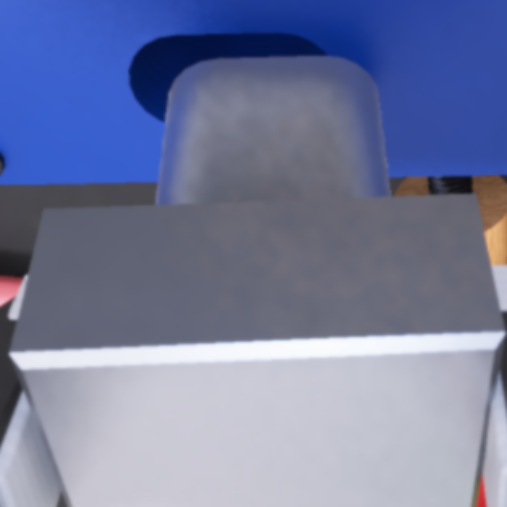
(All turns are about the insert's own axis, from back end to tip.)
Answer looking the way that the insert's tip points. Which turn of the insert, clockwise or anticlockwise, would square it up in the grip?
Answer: Anticlockwise
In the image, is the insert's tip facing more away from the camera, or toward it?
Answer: Away
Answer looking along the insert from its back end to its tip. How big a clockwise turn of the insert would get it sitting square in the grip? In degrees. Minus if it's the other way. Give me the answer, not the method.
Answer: -2
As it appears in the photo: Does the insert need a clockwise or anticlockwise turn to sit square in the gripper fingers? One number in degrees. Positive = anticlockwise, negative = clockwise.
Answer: 2
